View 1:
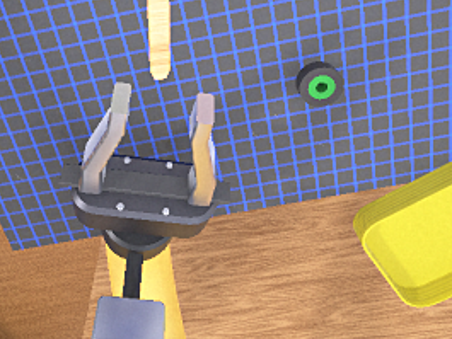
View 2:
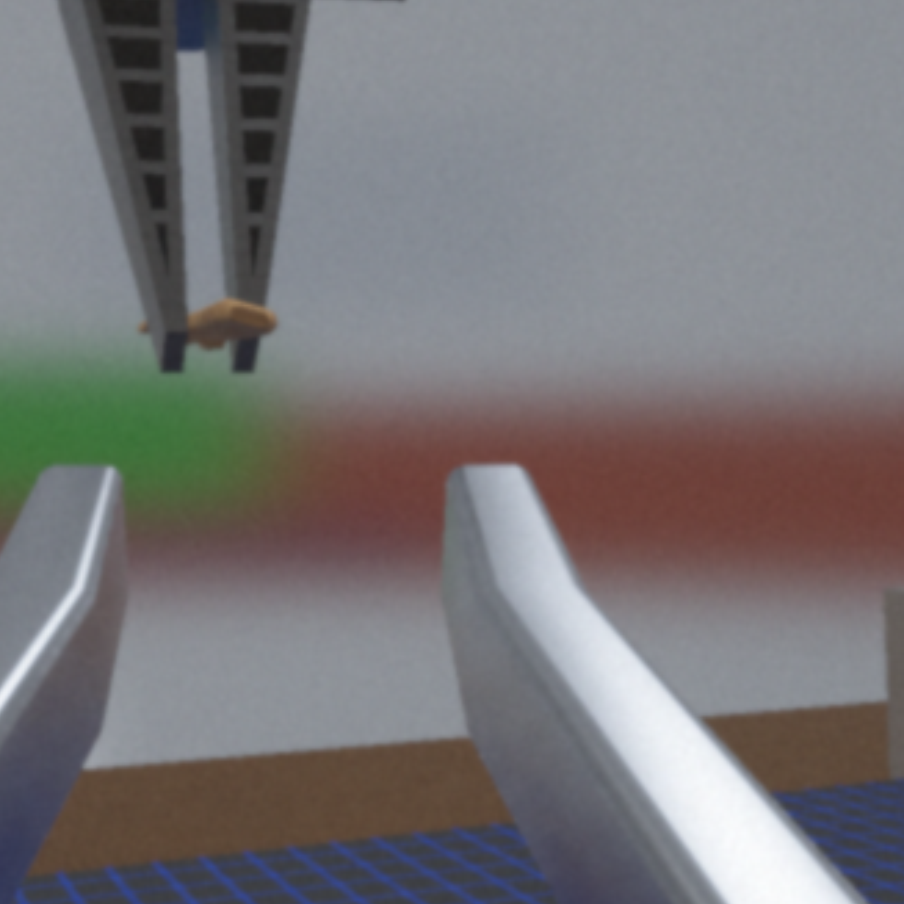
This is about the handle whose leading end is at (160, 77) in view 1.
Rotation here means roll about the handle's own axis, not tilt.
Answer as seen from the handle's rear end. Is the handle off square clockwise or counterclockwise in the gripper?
Counterclockwise
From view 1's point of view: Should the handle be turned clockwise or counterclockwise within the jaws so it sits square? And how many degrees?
14 degrees clockwise
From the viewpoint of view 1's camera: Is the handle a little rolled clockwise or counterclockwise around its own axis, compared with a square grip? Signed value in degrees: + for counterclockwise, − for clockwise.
14
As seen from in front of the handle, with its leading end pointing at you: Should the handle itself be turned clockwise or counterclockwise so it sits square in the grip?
Counterclockwise
